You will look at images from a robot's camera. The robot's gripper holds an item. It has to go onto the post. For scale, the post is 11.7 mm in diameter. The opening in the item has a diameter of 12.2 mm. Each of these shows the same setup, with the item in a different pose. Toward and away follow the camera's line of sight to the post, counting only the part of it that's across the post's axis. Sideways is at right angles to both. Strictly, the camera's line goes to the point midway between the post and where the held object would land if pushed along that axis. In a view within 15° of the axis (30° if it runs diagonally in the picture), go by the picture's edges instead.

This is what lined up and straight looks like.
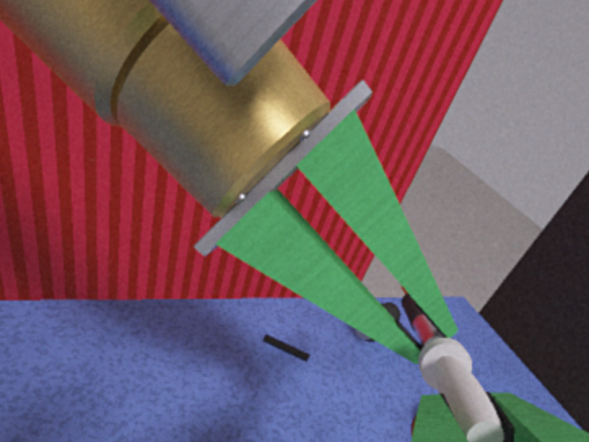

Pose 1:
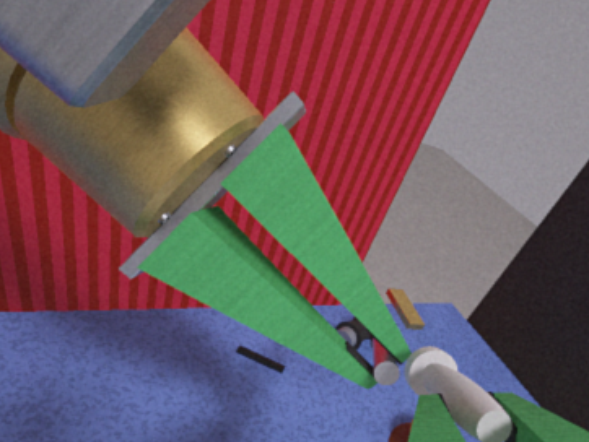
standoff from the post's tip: 3.9 mm

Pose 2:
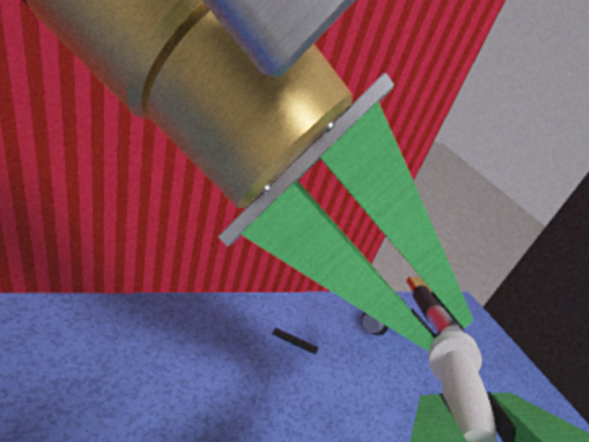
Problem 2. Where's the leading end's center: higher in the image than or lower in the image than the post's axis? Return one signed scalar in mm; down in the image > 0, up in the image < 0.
+0.1
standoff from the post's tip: 22.0 mm

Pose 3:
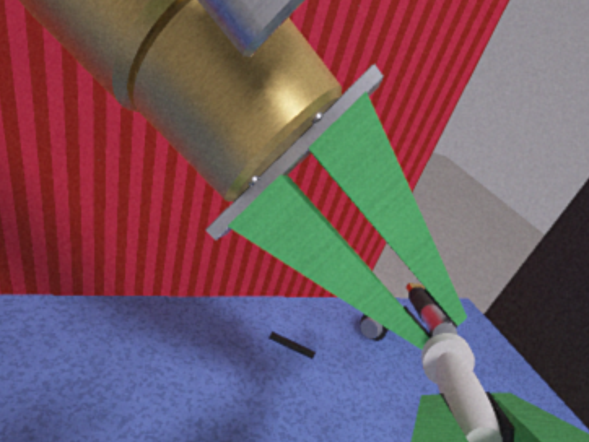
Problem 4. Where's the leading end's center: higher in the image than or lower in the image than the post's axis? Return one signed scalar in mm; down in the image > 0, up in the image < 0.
+4.3
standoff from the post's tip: 18.3 mm

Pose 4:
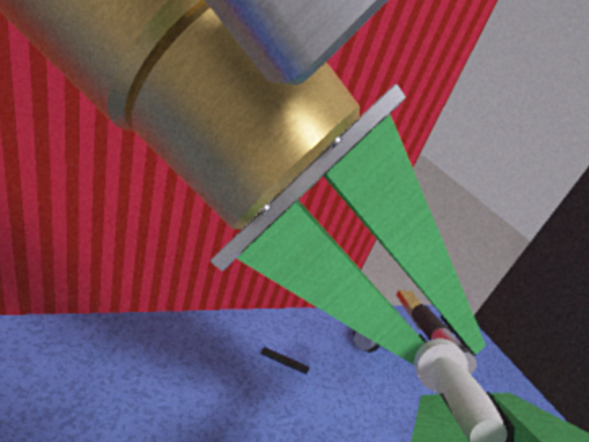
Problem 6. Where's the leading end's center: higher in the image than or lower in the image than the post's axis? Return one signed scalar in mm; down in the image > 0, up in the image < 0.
-3.8
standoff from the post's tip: 5.4 mm

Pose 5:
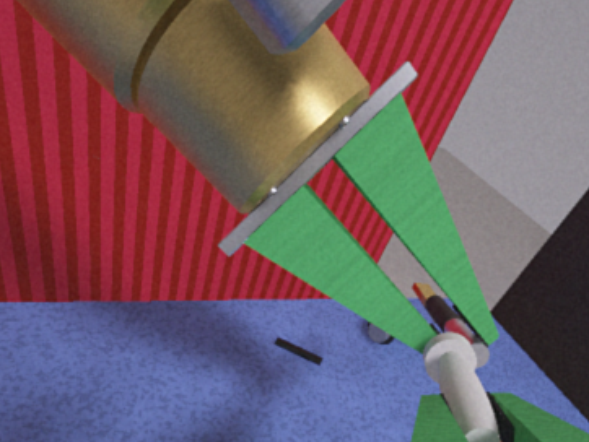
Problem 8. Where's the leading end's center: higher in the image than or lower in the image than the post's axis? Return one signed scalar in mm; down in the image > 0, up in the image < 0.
-1.3
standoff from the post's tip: 2.1 mm

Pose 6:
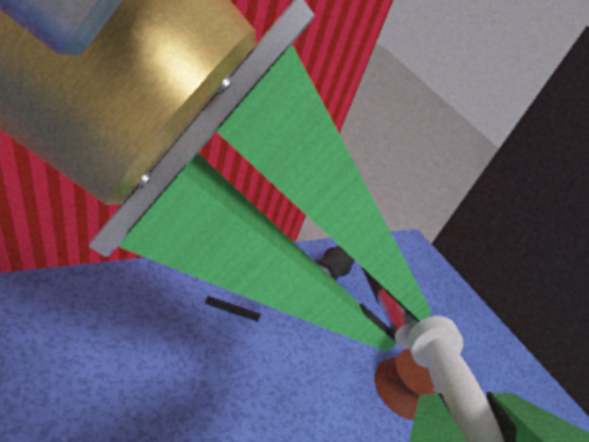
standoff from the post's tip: 2.2 mm

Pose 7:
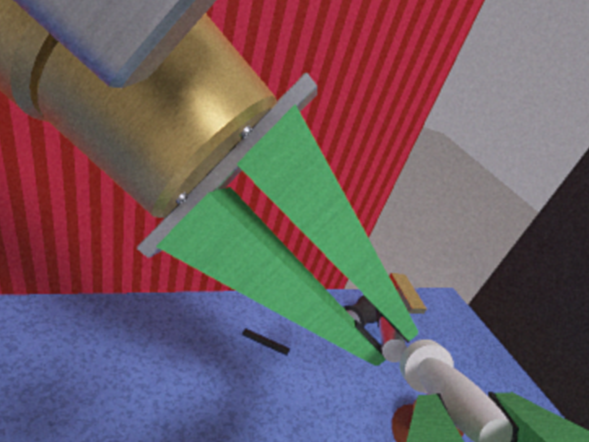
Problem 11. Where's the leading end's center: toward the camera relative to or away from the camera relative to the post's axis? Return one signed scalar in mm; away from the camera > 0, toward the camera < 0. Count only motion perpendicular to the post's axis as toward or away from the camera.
+3.7
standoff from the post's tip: 13.0 mm
